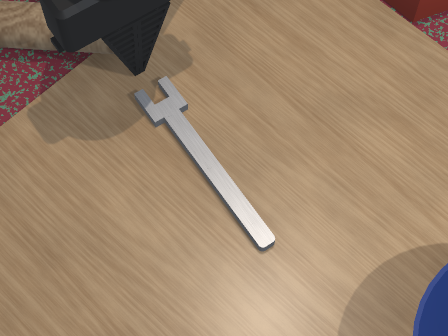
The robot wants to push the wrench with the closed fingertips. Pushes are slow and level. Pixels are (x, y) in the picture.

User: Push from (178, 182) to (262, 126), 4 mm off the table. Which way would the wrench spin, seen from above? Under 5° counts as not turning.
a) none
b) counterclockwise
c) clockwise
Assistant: b
